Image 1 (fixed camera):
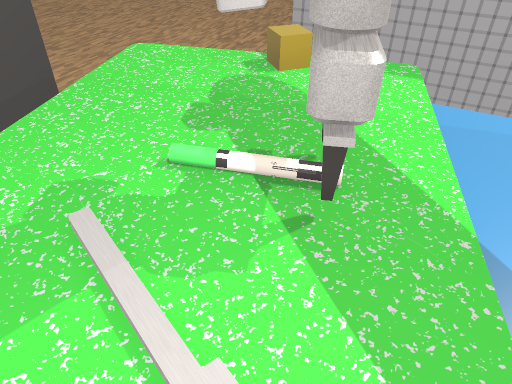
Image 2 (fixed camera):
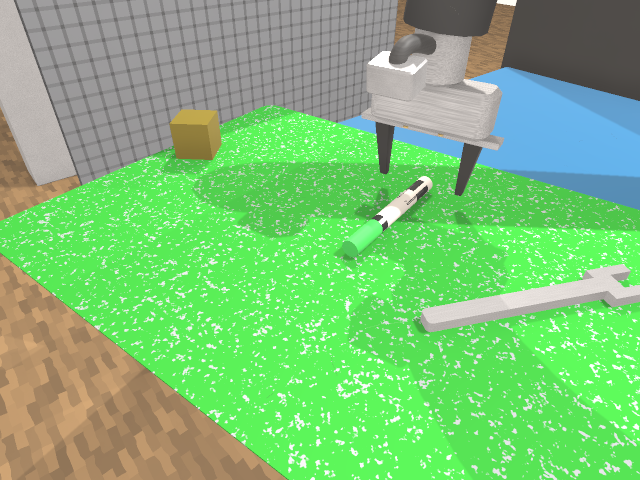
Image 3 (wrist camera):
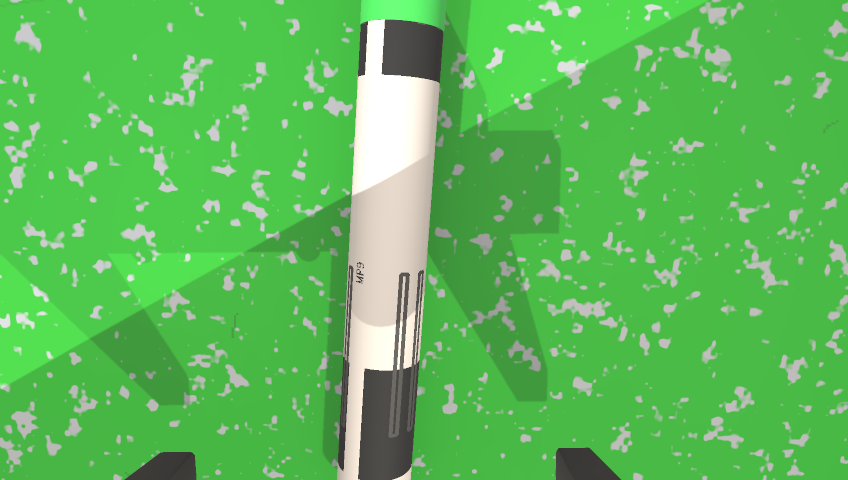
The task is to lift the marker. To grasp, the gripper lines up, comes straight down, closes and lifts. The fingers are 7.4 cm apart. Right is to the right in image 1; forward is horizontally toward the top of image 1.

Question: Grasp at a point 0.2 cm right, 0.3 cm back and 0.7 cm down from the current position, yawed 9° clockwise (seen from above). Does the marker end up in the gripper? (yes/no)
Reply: yes
